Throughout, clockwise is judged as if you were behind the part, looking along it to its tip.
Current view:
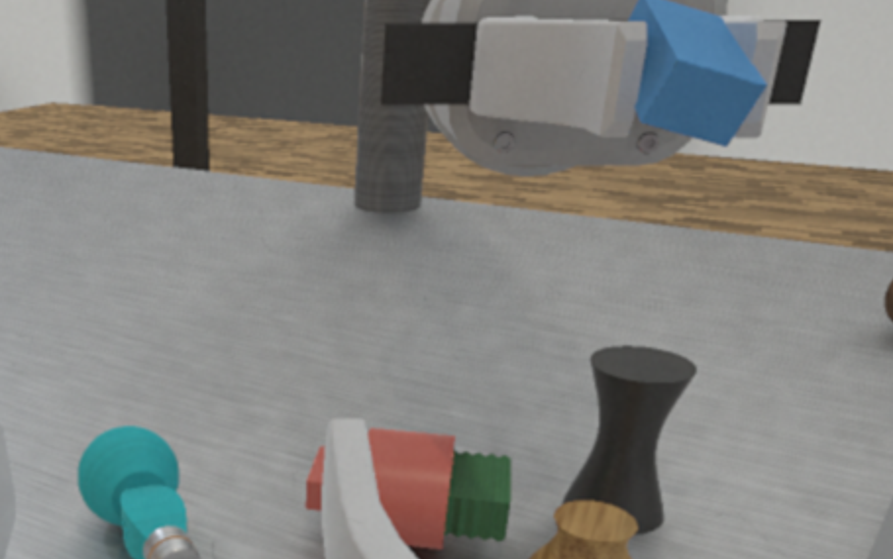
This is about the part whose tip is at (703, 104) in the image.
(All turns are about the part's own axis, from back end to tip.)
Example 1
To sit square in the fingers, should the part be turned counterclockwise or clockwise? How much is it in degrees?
Clockwise, 16°
